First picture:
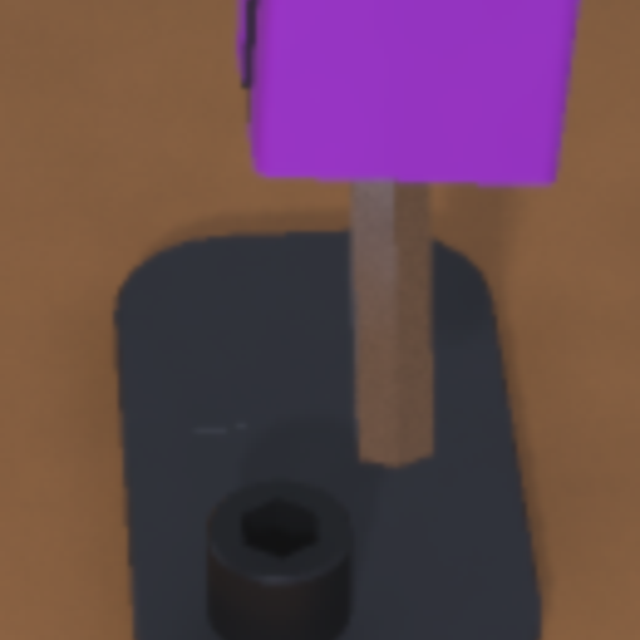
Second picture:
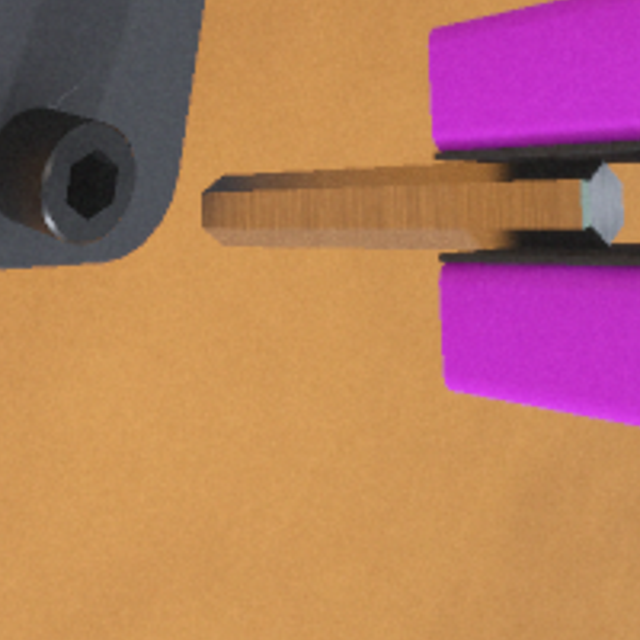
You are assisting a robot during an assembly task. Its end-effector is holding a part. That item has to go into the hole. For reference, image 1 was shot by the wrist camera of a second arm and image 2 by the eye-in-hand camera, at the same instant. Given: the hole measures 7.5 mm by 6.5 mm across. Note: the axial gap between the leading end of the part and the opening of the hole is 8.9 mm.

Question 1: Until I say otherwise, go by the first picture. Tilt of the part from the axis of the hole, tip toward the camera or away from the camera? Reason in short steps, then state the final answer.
If it were straight, the part would be seen about 48° from end-on
It's seen about 62° from end-on
Its back end leans 62 - 48 = 14° away from the camera, so its tip points toward the camera
So: toward
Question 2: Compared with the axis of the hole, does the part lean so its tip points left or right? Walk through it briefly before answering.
Tip at (393,451)
20 mm back along its center line: (391,226)
If it were straight, that would be at (401,259)
The difference has a component of 10.7 px left
At about 12.59 px/mm, that's 10.7 / 12.59 = 0.8 mm
Its back end leans asin(0.8 / 20) = 2° that way, so its tip points right
So: right
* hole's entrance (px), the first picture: (279,528)
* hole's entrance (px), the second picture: (92,184)
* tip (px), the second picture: (220,210)
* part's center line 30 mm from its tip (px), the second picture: (507,205)
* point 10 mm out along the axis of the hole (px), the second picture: (163,206)
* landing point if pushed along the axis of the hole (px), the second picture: (157,191)
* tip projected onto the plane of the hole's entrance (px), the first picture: (390,529)
